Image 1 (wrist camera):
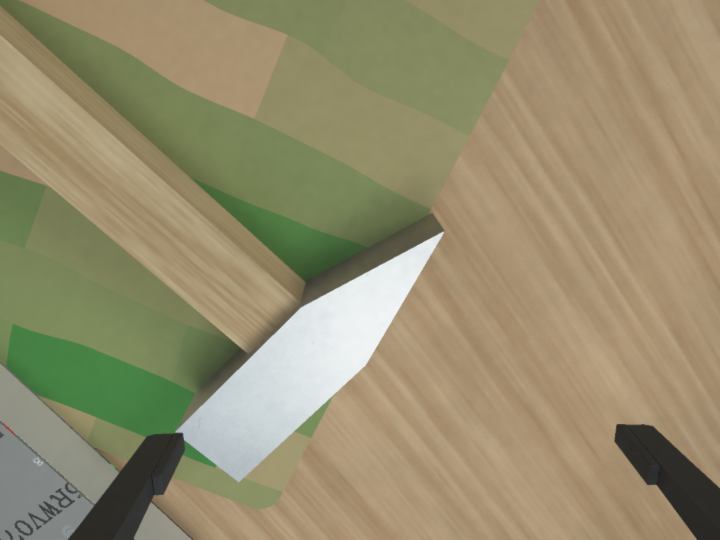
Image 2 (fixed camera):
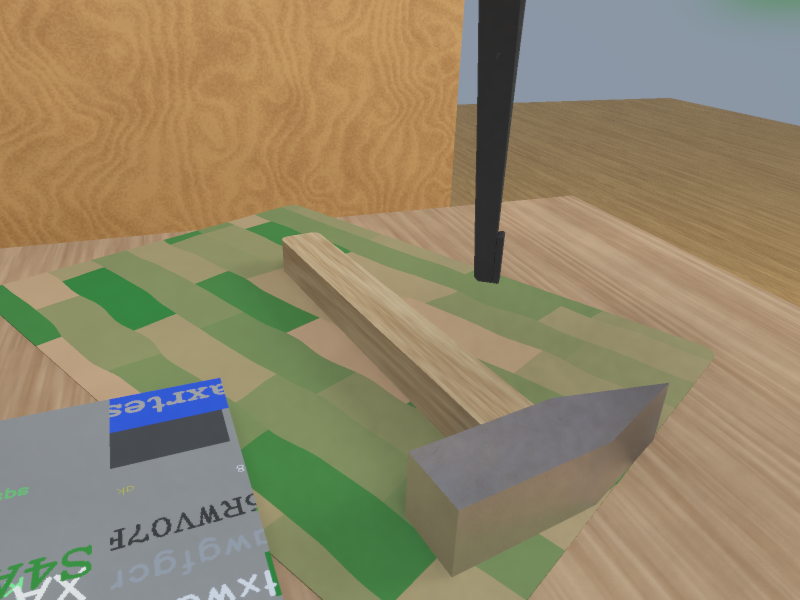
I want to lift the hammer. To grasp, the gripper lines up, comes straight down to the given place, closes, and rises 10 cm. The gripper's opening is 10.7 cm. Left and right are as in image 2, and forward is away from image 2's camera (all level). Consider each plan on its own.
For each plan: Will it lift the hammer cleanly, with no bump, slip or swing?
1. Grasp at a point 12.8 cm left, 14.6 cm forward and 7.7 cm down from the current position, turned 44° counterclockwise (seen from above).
No
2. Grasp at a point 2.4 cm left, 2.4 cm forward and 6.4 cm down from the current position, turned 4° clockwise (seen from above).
No
